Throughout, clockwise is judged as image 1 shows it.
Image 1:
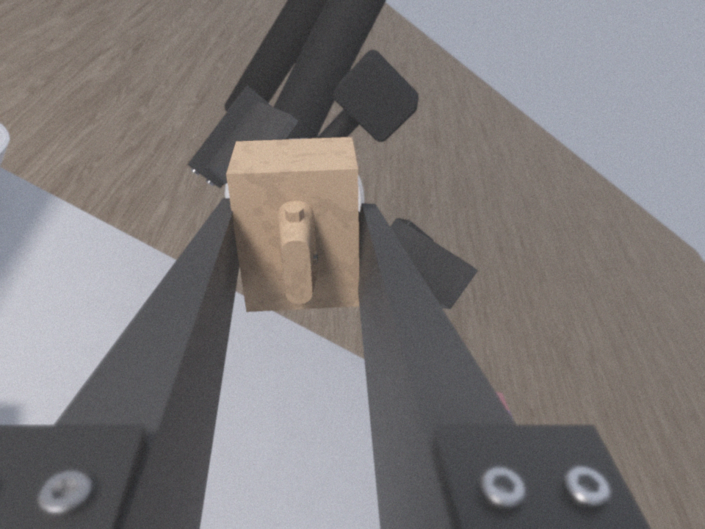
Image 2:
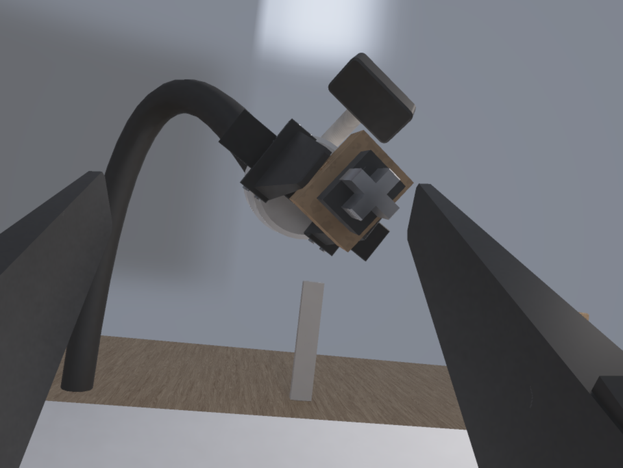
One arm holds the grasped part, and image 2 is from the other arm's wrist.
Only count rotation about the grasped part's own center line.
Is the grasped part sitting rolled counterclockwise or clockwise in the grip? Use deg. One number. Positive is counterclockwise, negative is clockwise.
5.1
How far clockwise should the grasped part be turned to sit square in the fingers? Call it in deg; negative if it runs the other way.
5.1
